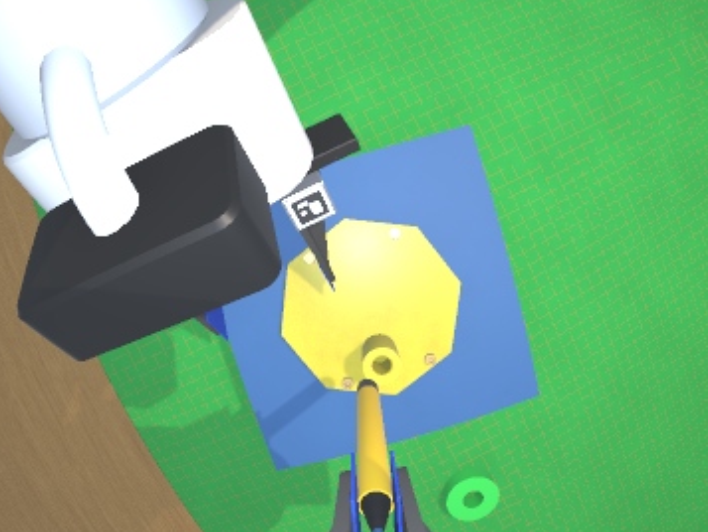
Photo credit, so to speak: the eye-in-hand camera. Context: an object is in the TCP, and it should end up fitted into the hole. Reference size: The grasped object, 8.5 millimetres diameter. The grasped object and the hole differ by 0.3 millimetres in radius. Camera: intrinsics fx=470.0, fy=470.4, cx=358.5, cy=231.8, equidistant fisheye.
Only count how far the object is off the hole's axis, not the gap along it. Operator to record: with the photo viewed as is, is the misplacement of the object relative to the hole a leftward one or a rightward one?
Leftward
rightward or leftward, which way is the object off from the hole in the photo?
leftward
